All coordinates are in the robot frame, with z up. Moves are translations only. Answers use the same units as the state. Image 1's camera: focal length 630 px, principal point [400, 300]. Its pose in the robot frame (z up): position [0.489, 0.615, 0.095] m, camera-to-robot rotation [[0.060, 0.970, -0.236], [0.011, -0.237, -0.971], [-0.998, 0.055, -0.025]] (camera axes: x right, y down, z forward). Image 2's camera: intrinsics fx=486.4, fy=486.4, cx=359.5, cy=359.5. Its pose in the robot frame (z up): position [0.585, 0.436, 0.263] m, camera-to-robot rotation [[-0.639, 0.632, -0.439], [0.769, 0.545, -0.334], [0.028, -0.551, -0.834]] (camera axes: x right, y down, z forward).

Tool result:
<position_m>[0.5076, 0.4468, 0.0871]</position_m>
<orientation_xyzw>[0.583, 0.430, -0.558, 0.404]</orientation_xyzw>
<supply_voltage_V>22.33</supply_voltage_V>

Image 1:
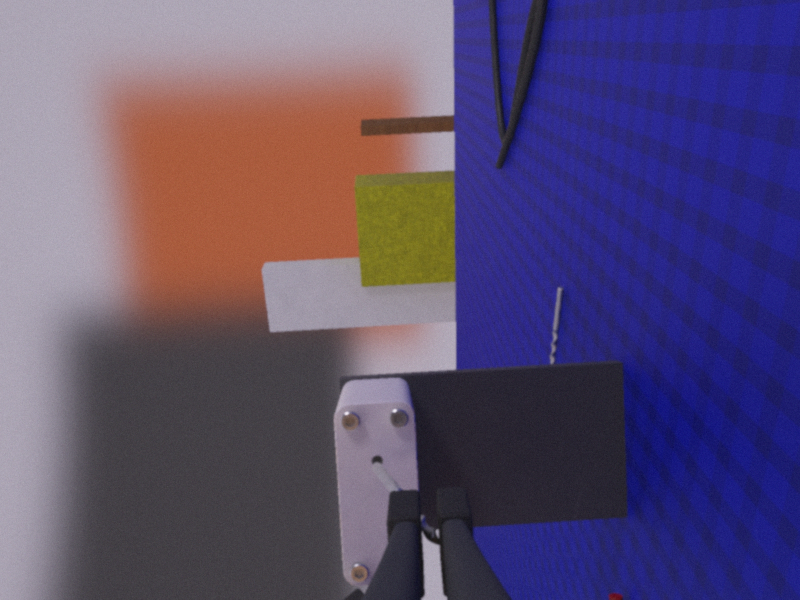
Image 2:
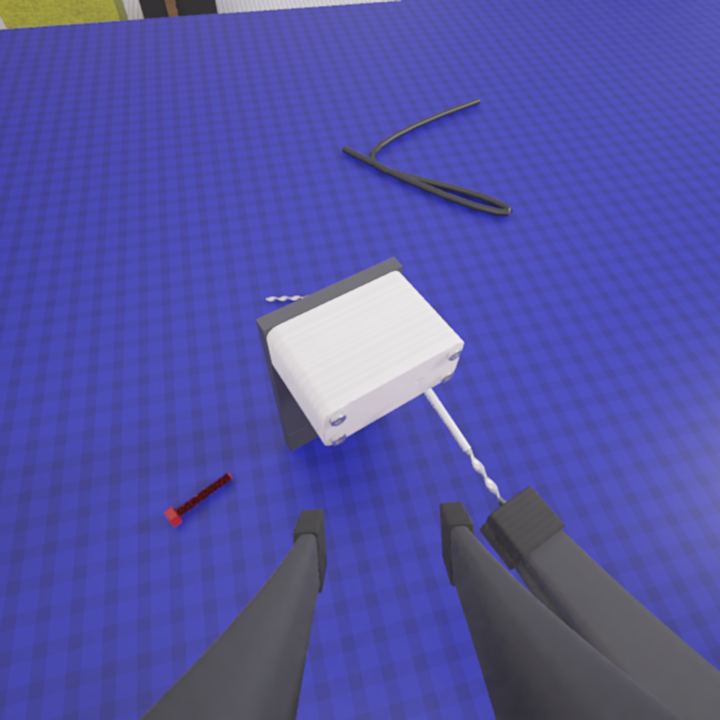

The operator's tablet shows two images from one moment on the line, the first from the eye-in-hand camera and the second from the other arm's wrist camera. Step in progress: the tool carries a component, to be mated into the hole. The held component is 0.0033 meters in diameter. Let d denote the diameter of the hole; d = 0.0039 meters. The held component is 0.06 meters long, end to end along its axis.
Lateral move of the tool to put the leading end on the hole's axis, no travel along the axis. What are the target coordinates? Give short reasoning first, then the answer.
Now at [0.5076, 0.4468, 0.0871]
Move by [-0.0002, 0.0001, -0.0002]
x: 0.5076 - 0.0002 = 0.5074
y: 0.4468 + 0.0001 = 0.4469
z: 0.0871 - 0.0002 = 0.0869
=> [0.5074, 0.4469, 0.0869]

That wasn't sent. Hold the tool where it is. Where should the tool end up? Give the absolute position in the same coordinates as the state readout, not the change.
[0.5076, 0.4468, 0.0871]
